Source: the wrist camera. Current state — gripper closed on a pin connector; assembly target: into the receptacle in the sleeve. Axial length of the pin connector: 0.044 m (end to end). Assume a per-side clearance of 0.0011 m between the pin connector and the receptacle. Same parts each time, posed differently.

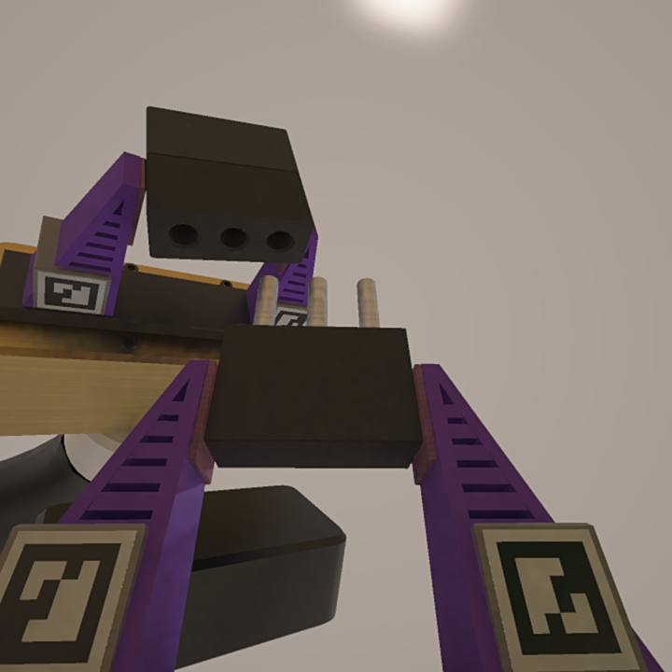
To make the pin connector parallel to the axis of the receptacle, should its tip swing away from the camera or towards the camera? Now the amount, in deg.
Towards, 7.8 deg
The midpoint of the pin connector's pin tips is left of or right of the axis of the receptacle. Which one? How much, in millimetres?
Right, 18 mm
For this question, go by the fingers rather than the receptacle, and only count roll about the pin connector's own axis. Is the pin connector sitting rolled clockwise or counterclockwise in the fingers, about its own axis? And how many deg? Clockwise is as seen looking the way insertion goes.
0.0 deg
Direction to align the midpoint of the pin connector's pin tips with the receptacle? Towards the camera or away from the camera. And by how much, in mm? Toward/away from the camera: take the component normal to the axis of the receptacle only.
Towards, 3 mm
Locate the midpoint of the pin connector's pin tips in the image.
(317, 283)
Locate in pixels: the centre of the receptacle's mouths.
(233, 239)

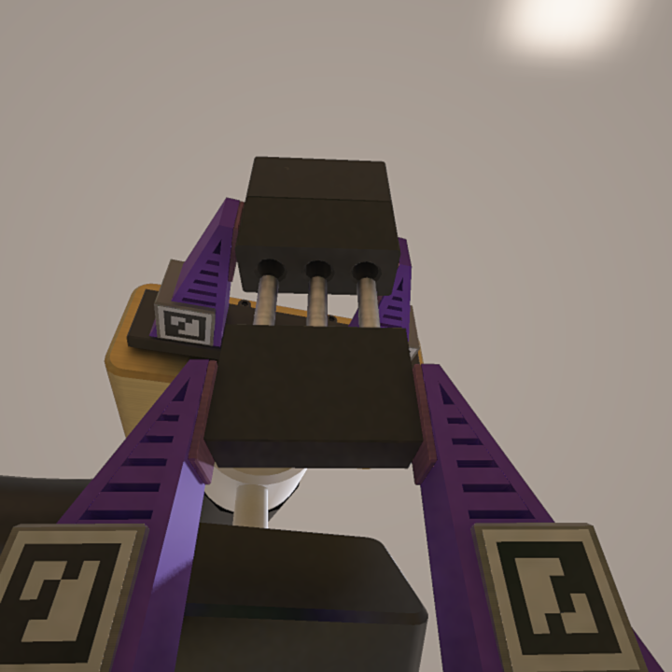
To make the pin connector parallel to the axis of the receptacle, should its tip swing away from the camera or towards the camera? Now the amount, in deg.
0.0 deg
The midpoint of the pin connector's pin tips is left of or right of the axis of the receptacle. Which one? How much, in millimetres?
0 mm
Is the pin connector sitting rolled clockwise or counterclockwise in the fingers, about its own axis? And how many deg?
0.0 deg
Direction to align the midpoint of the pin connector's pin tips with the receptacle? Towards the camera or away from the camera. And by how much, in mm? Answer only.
0 mm
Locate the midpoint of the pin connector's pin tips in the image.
(317, 283)
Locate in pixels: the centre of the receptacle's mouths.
(318, 272)

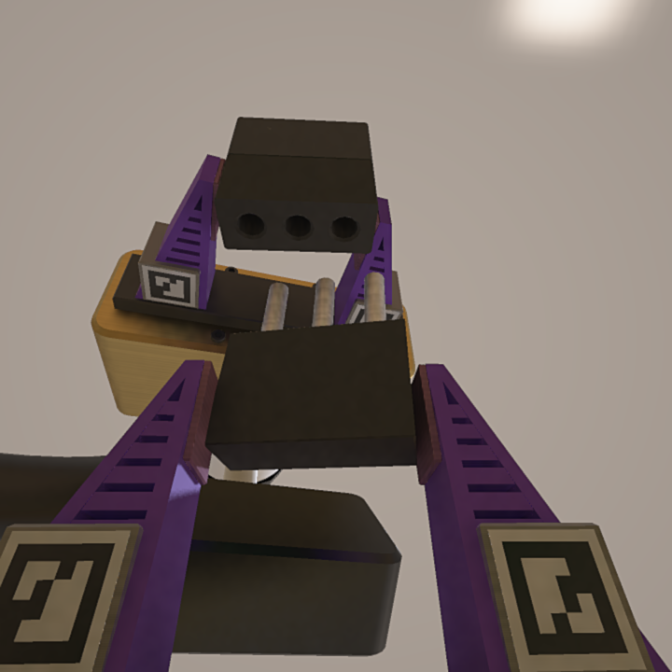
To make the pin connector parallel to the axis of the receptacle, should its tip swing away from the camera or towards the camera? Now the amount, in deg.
Towards, 1.5 deg
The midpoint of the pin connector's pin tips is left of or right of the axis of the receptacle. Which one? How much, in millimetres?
Right, 8 mm
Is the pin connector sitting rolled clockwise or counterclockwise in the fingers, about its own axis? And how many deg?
Counterclockwise, 13.1 deg
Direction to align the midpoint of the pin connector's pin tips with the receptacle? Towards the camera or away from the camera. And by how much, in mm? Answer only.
Towards, 6 mm
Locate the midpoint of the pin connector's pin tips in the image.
(325, 284)
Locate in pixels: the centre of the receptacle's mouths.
(297, 228)

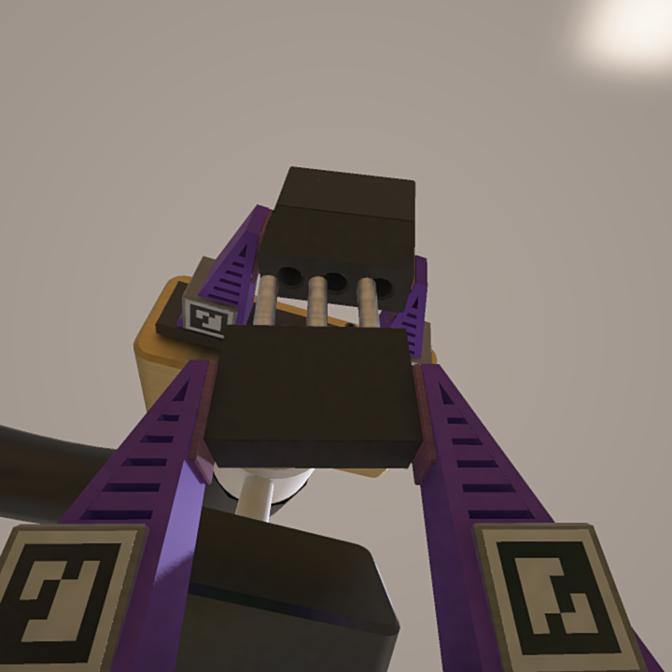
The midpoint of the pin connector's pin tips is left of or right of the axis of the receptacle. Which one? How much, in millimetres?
Left, 4 mm
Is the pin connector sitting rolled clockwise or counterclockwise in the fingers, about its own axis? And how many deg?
0.0 deg
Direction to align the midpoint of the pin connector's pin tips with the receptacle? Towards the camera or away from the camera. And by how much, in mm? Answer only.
Away, 4 mm
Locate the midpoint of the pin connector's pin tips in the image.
(317, 283)
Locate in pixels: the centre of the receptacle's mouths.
(334, 283)

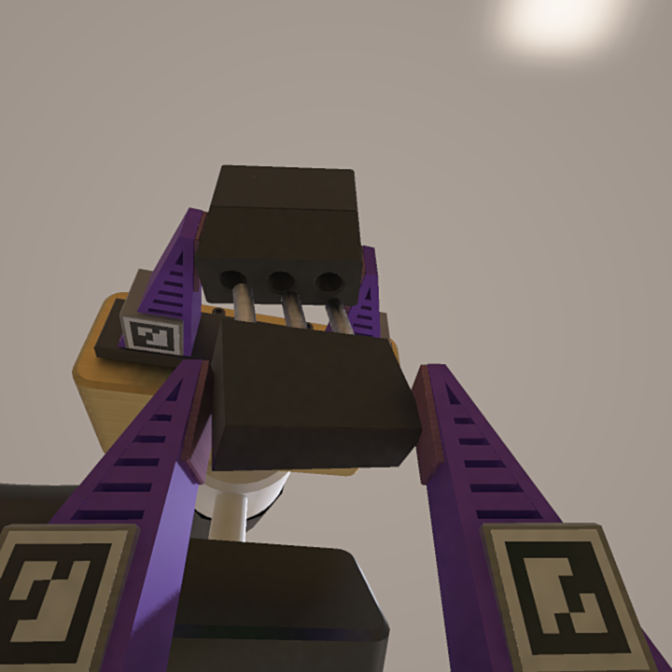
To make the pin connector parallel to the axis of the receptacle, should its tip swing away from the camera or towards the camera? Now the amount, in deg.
Towards, 9.9 deg
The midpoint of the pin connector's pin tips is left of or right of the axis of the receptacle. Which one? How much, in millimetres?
Right, 3 mm
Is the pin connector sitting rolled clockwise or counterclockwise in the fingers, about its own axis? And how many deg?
Clockwise, 17.6 deg
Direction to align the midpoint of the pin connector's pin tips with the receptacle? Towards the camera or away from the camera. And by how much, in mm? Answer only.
Towards, 3 mm
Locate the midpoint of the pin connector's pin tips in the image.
(290, 298)
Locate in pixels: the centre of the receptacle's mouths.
(281, 283)

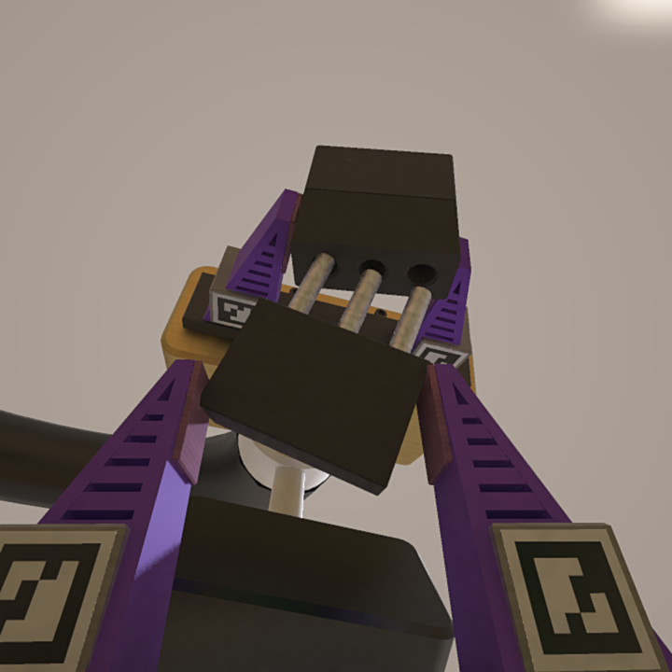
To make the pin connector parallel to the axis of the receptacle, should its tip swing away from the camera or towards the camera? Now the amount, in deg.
Away, 6.6 deg
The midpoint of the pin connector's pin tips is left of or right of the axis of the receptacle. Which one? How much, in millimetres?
0 mm
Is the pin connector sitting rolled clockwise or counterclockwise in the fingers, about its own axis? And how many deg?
Counterclockwise, 2.4 deg
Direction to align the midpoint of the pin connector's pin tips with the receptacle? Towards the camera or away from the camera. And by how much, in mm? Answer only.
Away, 3 mm
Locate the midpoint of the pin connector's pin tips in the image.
(372, 276)
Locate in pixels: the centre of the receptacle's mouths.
(372, 271)

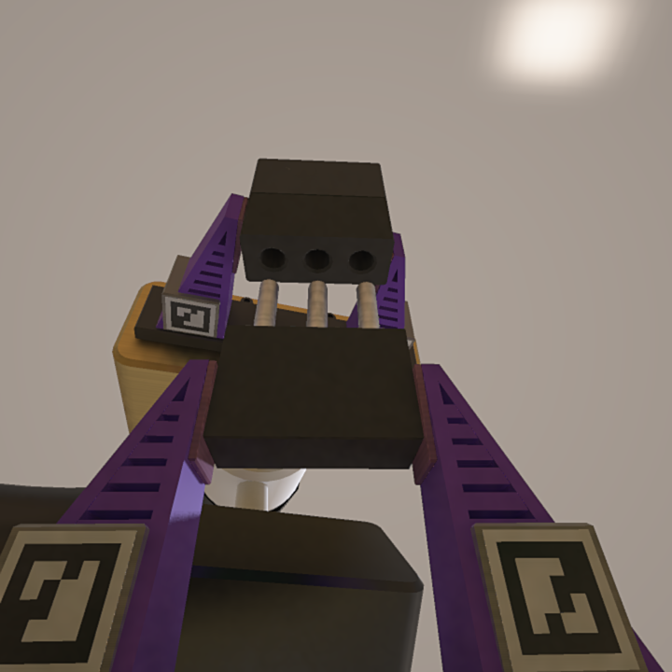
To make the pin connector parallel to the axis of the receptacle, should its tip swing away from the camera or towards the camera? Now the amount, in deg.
0.0 deg
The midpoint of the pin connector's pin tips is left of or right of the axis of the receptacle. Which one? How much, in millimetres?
0 mm
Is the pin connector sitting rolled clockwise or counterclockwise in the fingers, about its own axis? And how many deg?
0.0 deg
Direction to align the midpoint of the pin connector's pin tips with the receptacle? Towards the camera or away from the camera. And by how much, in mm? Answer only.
Away, 1 mm
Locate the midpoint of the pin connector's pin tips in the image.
(317, 287)
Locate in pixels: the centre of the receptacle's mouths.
(317, 261)

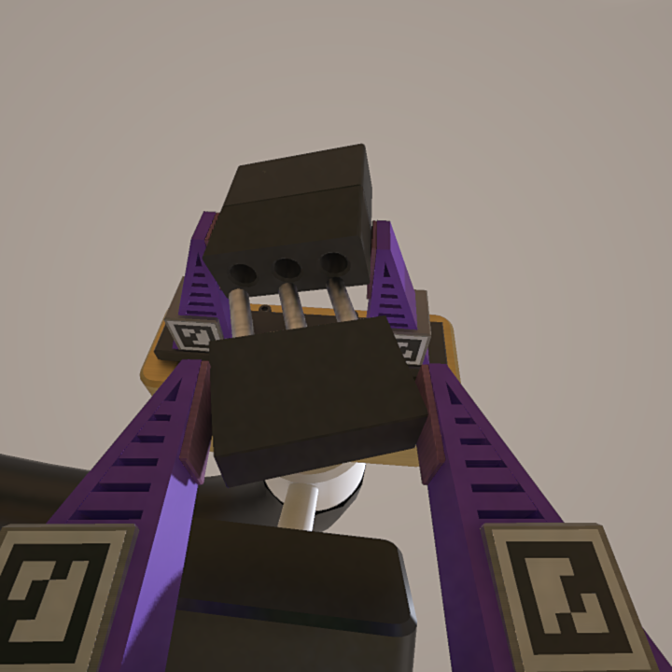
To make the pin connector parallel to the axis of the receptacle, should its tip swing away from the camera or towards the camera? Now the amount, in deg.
Towards, 7.8 deg
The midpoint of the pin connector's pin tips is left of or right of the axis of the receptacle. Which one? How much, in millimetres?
Right, 1 mm
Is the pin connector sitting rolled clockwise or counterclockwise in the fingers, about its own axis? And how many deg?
Counterclockwise, 0.4 deg
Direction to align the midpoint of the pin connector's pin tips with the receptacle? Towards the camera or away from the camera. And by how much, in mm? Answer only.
Towards, 2 mm
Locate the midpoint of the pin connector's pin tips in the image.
(287, 290)
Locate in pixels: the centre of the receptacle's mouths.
(287, 270)
